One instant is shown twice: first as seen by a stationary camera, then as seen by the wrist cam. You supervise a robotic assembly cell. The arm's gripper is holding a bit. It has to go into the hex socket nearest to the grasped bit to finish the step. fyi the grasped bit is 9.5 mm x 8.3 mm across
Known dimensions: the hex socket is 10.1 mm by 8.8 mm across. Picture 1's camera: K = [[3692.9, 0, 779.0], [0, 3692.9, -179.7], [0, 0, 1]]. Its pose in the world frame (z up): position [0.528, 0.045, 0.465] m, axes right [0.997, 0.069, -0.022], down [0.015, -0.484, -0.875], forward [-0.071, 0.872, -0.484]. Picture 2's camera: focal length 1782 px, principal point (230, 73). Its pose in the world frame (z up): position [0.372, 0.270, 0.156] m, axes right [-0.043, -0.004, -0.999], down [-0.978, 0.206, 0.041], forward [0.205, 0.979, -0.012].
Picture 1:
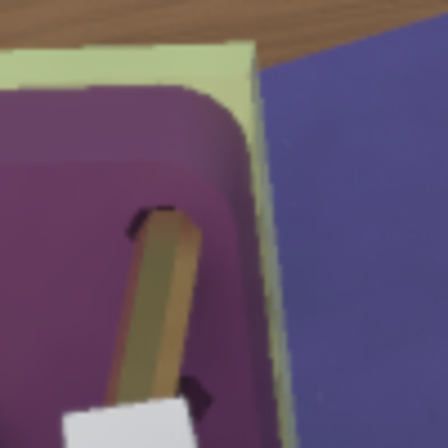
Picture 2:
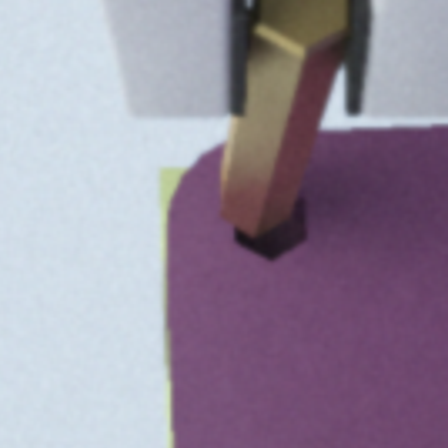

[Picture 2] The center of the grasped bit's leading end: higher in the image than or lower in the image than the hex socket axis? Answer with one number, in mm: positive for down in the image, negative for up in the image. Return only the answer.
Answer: -2.0
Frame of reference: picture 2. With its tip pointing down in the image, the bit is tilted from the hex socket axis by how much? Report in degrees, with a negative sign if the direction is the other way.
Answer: 0.3
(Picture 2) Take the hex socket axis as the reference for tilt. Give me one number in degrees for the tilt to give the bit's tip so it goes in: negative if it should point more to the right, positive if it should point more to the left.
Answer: -2.7°
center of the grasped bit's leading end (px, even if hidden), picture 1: (169, 231)
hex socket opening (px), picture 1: (159, 231)
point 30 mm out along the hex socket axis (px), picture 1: (133, 355)
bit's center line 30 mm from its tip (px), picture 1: (146, 363)
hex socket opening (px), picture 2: (270, 221)
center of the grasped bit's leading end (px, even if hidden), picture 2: (254, 199)
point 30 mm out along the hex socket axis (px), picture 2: (276, 159)
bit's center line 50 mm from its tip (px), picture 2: (285, 74)
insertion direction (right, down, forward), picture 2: [0.00, 0.30, 0.96]
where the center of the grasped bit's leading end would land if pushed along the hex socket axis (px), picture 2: (253, 204)
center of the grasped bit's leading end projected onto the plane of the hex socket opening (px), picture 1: (172, 220)
